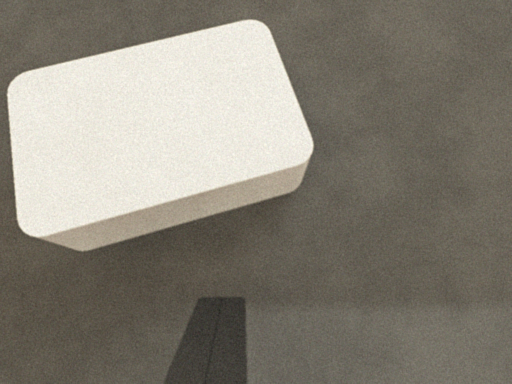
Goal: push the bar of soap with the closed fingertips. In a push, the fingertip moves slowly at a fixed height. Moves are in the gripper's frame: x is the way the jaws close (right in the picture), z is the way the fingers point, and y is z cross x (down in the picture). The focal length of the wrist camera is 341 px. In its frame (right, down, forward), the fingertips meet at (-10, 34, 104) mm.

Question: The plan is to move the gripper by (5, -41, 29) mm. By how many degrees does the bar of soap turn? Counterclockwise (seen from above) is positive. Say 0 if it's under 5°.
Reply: 17

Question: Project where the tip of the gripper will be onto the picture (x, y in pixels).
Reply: (241, 153)

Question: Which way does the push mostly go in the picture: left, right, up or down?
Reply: up
